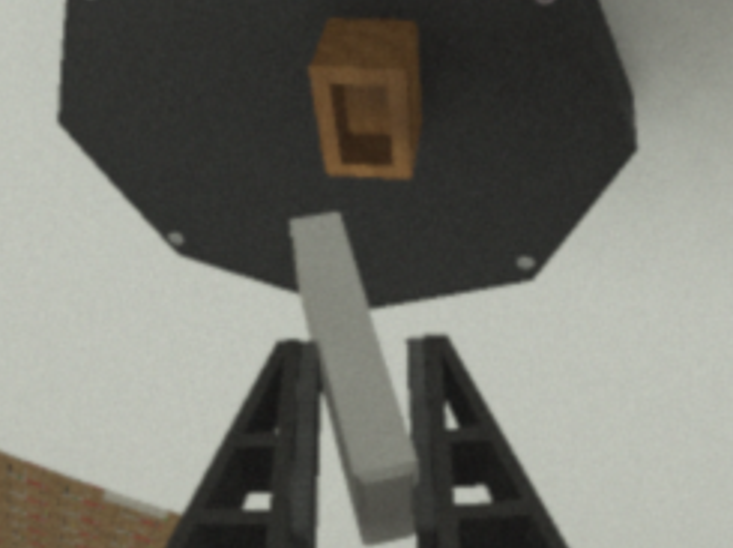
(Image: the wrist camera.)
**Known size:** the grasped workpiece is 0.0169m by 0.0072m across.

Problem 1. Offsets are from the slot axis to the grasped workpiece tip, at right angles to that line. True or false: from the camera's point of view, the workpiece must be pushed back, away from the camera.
True
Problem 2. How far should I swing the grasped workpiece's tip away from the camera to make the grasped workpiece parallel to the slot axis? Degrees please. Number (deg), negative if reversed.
-13
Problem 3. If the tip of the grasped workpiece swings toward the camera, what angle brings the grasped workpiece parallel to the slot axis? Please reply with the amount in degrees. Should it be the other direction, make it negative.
13
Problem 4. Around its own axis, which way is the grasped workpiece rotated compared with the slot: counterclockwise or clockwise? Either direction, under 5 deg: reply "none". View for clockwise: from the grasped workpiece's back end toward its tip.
none
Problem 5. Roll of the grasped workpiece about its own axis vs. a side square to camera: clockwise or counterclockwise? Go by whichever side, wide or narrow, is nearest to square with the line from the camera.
Clockwise
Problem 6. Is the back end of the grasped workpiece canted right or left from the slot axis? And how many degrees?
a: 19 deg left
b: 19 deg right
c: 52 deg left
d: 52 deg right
b
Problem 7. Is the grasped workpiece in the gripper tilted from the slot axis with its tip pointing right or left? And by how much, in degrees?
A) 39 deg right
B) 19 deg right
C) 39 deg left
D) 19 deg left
D
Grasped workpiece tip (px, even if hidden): [318, 254]
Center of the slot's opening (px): [362, 126]
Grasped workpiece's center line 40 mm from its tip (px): [377, 469]
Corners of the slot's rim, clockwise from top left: [329, 83], [386, 85], [393, 166], [341, 164]
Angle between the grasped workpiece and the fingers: 13 deg
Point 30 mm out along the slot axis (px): [331, 253]
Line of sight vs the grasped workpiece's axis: 43 deg
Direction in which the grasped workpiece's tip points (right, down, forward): [-0.28, -0.64, 0.71]
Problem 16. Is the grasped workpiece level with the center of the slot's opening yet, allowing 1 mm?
No
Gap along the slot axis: 33 mm
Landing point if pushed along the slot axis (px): [355, 110]
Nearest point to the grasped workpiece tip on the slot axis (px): [327, 270]
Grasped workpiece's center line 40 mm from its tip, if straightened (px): [260, 494]
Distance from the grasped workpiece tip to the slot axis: 4 mm
